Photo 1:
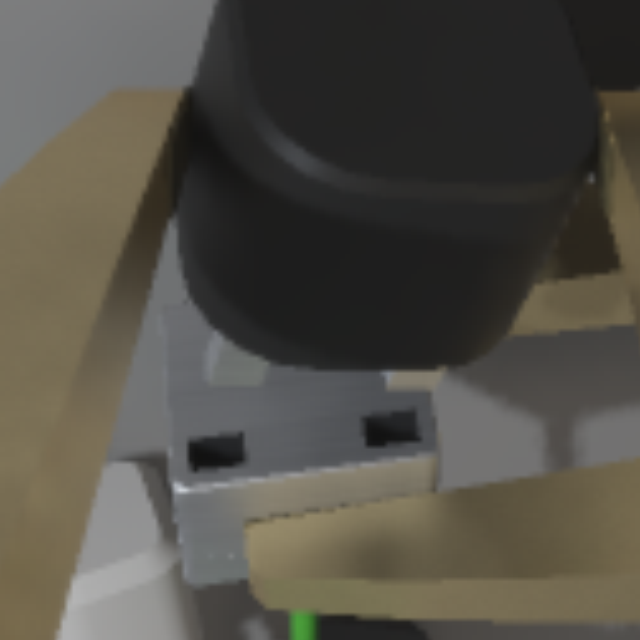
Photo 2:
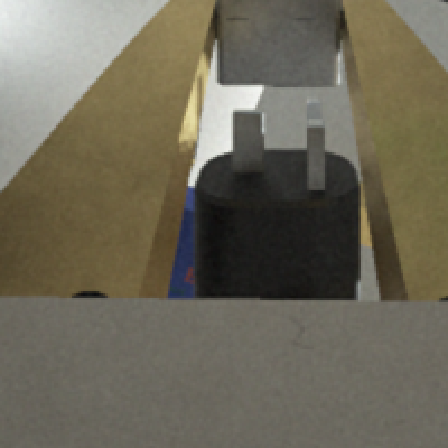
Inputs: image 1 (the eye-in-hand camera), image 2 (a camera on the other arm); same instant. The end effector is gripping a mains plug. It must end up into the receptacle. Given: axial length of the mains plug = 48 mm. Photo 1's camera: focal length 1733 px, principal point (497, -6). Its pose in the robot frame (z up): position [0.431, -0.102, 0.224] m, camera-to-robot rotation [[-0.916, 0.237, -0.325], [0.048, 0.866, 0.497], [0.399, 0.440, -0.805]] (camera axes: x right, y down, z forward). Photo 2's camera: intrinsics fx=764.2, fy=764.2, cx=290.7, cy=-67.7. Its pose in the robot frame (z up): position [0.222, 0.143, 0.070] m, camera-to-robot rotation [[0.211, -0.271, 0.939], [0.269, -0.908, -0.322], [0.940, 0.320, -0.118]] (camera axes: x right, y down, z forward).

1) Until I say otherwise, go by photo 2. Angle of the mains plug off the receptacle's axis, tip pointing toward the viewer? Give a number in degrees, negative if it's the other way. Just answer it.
-15
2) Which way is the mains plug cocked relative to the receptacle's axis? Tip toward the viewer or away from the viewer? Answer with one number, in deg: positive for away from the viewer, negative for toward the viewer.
15
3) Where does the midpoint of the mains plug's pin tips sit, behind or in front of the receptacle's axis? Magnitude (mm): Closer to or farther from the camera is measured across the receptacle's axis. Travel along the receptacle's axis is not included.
In front, 2.1 mm
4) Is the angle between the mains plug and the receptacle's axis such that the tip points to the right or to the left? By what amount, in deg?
Left, 1°
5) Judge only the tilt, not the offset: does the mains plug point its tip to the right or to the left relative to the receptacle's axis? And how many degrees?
Left, 1°
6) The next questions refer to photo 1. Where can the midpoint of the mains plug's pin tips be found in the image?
(311, 310)
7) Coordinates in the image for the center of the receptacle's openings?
(296, 377)
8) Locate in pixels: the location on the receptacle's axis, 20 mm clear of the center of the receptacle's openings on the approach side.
(292, 283)
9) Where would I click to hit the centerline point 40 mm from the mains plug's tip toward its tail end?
(398, 93)
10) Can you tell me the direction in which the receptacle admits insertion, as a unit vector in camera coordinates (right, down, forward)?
[-0.06, 0.73, 0.69]
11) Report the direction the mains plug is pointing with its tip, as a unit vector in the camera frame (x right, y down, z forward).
[-0.31, 0.71, 0.63]
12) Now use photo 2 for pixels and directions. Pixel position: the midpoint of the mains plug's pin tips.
(277, 110)
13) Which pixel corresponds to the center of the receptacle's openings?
(278, 55)
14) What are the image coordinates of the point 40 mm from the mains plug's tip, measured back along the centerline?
(277, 265)
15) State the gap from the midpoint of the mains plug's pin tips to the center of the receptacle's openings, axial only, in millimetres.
14.1 mm
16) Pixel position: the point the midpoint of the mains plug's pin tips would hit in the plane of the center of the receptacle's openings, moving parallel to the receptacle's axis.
(278, 59)
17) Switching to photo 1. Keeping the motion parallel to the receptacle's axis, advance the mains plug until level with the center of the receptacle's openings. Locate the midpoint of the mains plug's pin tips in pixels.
(313, 376)
